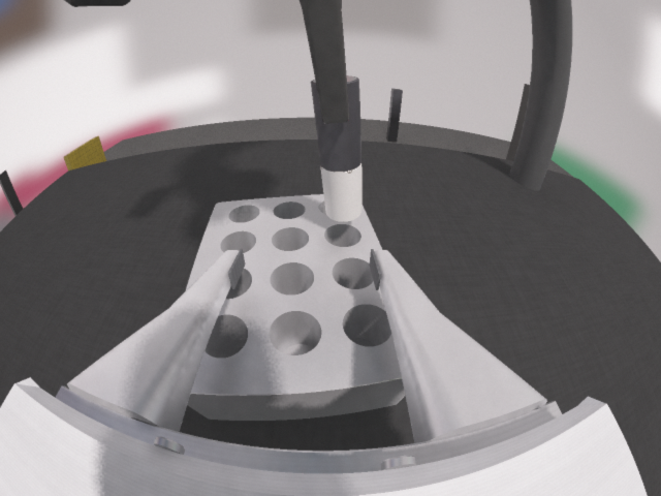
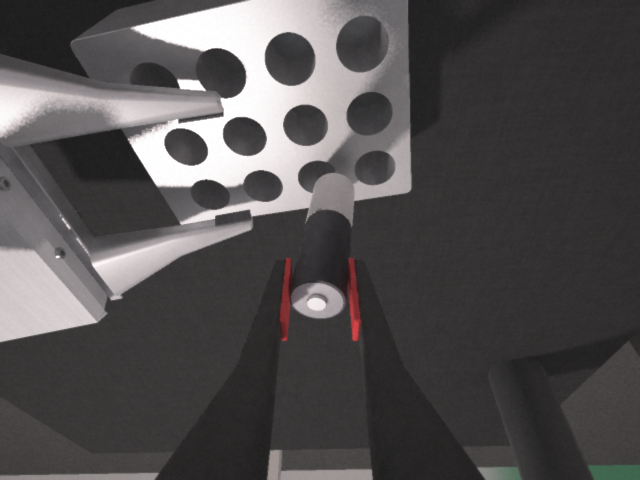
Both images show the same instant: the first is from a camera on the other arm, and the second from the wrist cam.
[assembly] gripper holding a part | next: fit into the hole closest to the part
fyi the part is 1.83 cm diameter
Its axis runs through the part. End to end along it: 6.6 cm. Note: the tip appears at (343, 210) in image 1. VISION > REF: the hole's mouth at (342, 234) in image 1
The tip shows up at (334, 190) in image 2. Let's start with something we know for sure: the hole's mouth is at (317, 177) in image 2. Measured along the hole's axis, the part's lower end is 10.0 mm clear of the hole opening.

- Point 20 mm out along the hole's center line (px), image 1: (345, 200)
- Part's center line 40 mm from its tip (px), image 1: (339, 136)
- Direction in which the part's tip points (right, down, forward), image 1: [0.09, 0.68, 0.73]
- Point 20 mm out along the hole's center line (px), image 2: (317, 205)
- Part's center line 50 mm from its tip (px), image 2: (322, 268)
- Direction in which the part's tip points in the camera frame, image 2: [0.11, -0.63, 0.77]
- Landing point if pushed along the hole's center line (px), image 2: (333, 177)
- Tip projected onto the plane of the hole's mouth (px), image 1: (342, 226)
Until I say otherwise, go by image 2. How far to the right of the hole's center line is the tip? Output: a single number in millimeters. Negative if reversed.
7.3
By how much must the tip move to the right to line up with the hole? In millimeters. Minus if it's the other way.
-7.3
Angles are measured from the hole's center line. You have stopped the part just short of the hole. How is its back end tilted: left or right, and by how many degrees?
Left, 7°
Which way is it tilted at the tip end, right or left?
right
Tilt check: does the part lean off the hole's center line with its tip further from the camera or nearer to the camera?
Further
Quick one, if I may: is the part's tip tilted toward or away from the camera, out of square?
Away
